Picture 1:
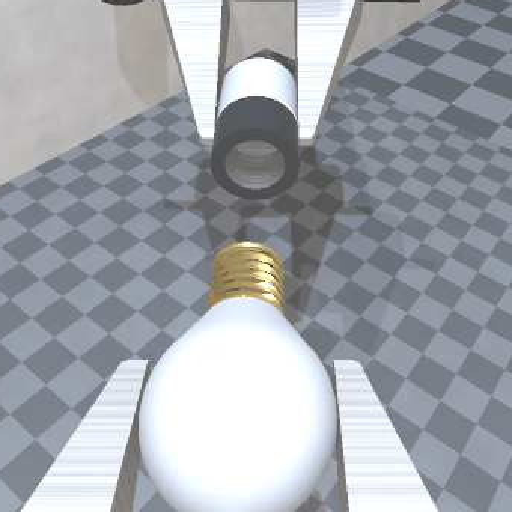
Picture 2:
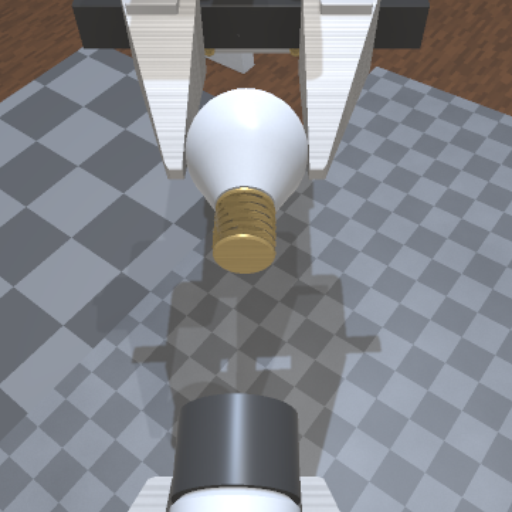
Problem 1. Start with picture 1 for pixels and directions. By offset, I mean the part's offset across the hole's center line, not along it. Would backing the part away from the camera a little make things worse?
No
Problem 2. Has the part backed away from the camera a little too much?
No
